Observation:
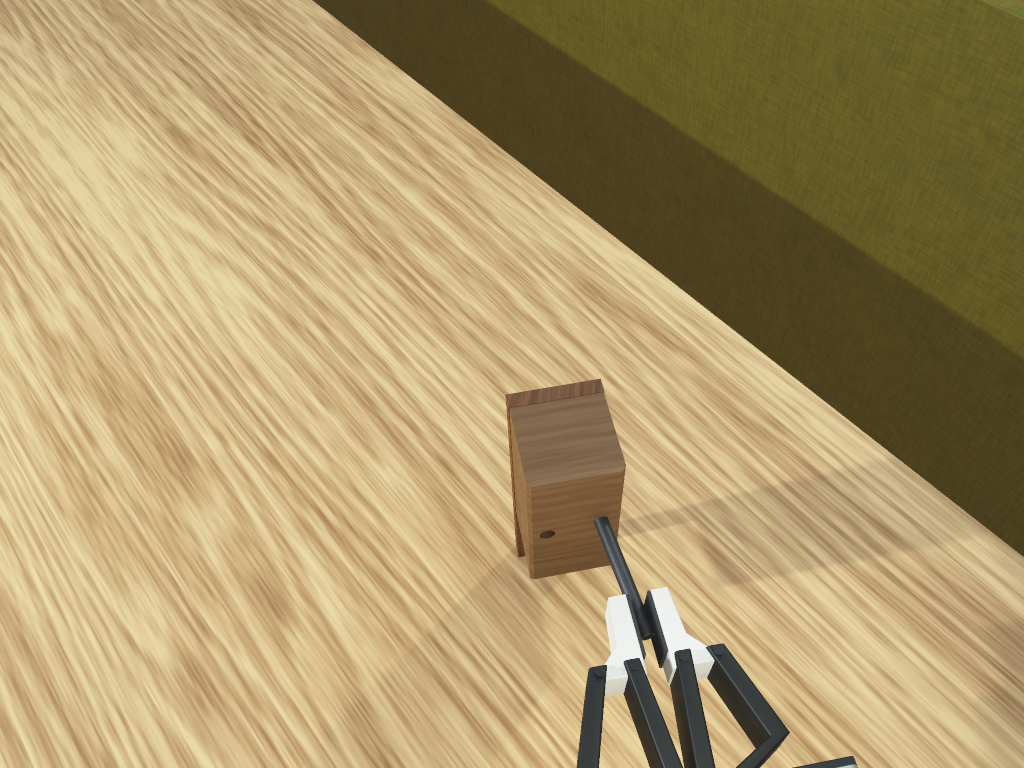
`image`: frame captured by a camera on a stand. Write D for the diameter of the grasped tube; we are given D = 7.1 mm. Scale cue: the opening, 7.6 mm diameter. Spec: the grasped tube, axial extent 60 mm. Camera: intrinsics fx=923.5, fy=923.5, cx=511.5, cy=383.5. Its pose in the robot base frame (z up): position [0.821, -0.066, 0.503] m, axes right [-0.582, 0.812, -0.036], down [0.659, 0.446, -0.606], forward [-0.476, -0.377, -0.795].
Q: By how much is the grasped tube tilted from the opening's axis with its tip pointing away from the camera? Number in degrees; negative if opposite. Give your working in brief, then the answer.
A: If it were straight, the grasped tube would be seen about 62° from end-on
It's seen about 66° from end-on
Its tail end leans 66 - 62 = 4° further from the camera, so its tip points nearer to the camera
Answer: -4
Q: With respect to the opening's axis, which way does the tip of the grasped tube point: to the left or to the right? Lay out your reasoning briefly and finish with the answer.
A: Tip at (600, 520)
50 mm back along its center line: (639, 616)
If it were straight, that would be at (627, 617)
The difference has a component of 12.4 px to the right
At about 2.25 px/mm, that's 12.4 / 2.25 = 5.5 mm
Its tail end leans asin(5.5 / 50) = 6° that way, so its tip points to the left
Answer: Left
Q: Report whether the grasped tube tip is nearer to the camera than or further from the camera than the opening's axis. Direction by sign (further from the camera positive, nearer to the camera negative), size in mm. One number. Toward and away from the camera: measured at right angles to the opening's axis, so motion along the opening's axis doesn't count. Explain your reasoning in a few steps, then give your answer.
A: Tip at (600, 520), opening at (547, 534)
Gap along the axis ≈ 1.6 mm
Pushed straight in, it lands at (600, 517)
Its miss has a component of 4.3 px nearer to the camera
Scale that way ≈ 0.98 px/mm
Offset = 4.3 / 0.98 = 4.4 mm
Answer: -4.4
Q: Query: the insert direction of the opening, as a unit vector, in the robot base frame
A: [-0.69, -0.72, 0.00]
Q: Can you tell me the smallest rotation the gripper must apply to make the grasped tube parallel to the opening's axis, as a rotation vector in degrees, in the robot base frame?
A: [2, -2, -7]
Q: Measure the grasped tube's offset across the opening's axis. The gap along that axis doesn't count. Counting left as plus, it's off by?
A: -26.5 mm
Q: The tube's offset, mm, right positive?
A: 26.5 mm
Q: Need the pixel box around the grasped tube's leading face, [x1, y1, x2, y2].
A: [593, 516, 607, 524]
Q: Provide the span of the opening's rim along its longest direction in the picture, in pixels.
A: 16 px
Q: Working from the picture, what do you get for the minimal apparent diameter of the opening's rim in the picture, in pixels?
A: 7 px
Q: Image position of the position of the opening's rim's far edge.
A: (548, 538)
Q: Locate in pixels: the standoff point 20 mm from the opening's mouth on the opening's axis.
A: (556, 572)
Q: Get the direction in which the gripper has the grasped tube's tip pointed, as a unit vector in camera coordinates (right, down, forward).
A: [-0.30, -0.78, 0.55]
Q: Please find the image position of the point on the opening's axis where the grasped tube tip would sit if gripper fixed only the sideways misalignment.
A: (548, 537)
